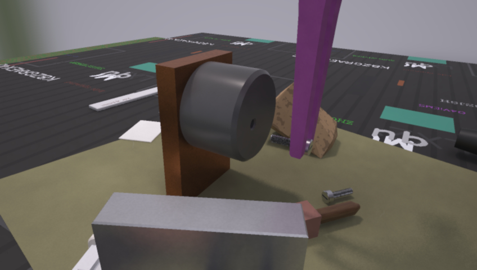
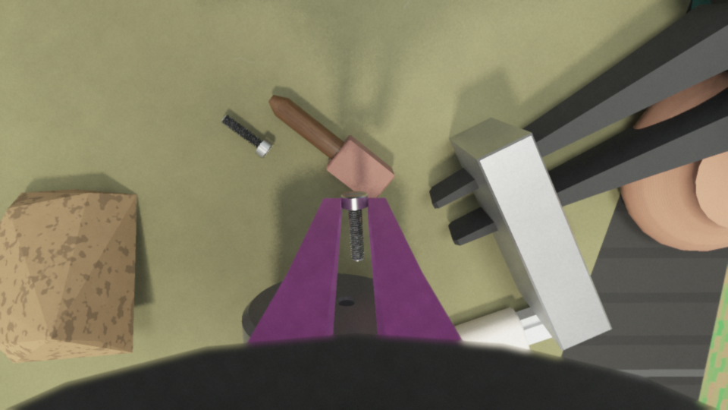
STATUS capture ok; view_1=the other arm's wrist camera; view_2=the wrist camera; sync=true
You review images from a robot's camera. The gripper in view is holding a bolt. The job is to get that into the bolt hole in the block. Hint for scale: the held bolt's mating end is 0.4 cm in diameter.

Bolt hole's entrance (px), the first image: (253, 124)
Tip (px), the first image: (271, 138)
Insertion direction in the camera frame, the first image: [-0.87, -0.24, 0.44]
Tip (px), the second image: (357, 258)
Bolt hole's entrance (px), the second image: (346, 301)
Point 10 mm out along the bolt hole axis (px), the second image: (346, 269)
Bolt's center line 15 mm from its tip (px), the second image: (355, 208)
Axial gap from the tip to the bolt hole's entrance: 12 mm
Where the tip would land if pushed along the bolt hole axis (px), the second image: (357, 296)
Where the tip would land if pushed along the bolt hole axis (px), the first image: (249, 132)

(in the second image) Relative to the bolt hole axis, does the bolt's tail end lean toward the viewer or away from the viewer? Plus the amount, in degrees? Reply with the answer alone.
0°

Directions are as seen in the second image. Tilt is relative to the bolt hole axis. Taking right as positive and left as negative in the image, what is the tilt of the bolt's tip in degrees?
3°

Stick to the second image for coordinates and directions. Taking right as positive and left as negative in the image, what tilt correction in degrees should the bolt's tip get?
-3°

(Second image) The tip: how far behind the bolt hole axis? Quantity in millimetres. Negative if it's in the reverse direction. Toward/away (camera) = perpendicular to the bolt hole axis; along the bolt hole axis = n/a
3

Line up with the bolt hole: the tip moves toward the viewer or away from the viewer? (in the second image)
Toward

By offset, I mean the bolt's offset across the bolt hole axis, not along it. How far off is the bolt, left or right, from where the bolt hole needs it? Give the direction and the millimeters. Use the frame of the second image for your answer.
3 mm right

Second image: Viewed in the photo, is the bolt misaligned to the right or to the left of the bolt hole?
Right
